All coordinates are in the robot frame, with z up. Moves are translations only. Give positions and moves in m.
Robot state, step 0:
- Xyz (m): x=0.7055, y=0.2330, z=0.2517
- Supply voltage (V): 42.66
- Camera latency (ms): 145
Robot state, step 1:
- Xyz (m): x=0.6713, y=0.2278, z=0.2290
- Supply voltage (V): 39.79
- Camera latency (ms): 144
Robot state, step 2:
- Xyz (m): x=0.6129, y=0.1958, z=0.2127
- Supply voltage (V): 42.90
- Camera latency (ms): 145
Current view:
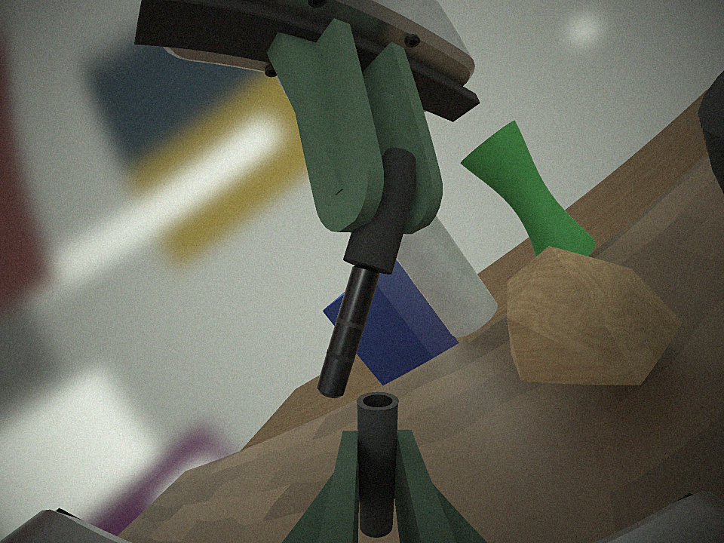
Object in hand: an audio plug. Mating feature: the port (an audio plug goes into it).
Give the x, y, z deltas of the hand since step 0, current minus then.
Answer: x=-0.0926, y=-0.0372, z=-0.0390
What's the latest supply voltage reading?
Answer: 42.90 V
